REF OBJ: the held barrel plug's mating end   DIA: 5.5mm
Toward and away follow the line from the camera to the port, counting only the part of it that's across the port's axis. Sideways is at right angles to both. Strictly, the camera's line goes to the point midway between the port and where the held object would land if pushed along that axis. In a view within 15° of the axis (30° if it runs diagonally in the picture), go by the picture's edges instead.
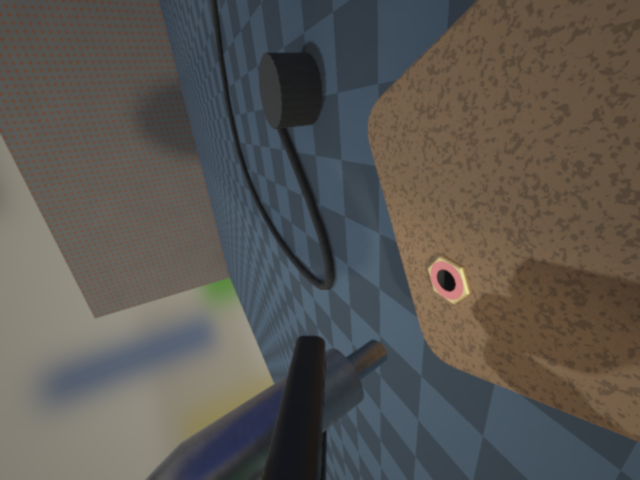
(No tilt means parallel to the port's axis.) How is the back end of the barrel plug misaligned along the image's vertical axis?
Tilted down
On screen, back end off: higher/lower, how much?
Lower, 7°
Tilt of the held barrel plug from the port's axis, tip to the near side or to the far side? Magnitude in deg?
far side, 5 degrees
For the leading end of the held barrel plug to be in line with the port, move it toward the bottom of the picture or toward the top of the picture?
up
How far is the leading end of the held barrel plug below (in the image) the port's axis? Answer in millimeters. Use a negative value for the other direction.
8.0
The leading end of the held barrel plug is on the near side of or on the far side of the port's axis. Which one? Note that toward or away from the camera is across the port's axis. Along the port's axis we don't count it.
far side
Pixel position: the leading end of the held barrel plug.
(380, 348)
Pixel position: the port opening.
(446, 280)
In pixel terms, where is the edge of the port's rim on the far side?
(439, 284)
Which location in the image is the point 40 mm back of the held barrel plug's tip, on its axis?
(208, 470)
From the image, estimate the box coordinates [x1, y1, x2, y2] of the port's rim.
[436, 269, 456, 291]
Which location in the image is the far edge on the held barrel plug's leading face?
(377, 350)
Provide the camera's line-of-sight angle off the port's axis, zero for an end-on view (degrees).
48 degrees
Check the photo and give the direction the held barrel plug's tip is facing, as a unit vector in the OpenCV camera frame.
[0.81, -0.32, 0.49]
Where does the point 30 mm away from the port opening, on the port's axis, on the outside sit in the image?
(348, 322)
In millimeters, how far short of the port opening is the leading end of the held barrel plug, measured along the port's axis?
23.4 mm
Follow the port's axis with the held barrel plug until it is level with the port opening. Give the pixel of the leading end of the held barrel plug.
(452, 313)
